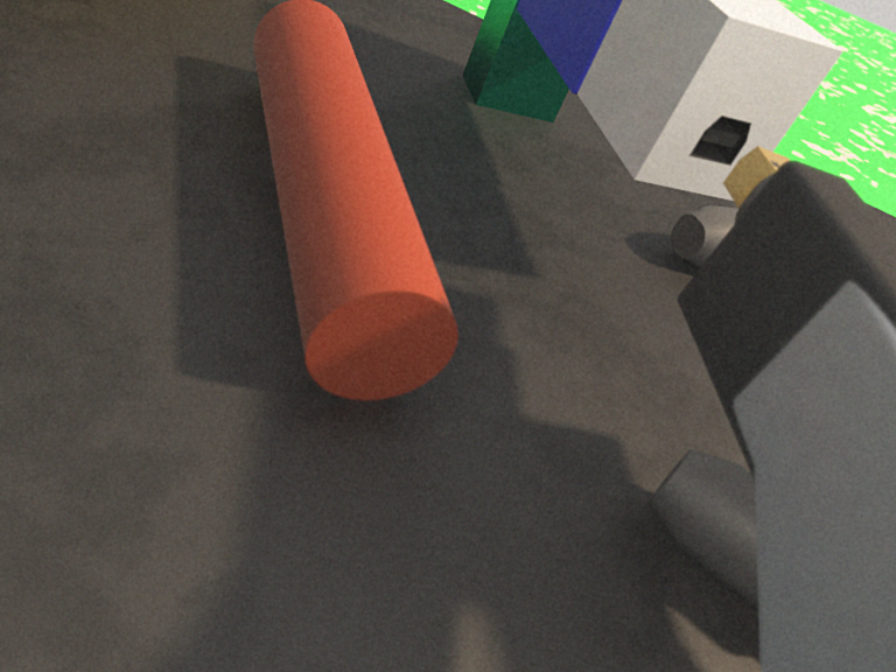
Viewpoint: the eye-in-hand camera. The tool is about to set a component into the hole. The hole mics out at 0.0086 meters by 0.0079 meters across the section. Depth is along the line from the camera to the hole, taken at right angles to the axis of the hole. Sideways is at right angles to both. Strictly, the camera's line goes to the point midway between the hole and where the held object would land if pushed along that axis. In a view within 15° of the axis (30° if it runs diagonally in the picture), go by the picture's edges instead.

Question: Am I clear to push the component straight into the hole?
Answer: No. Tilt the component's rear end 3° right and 10° to the far side, pivoting on its tip. Roll it 3° counterclockwise, as seen from its rear end. Shift the component 0.8 mm left and 1.9 mm to the near side. Then guide it straight in.

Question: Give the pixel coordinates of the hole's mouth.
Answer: (723, 140)

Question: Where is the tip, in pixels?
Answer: (757, 171)

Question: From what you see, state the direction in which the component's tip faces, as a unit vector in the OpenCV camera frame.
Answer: [0.03, -0.63, 0.78]

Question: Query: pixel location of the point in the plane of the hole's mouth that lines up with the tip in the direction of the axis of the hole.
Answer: (732, 143)

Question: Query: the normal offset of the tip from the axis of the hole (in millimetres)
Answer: 2.1 mm
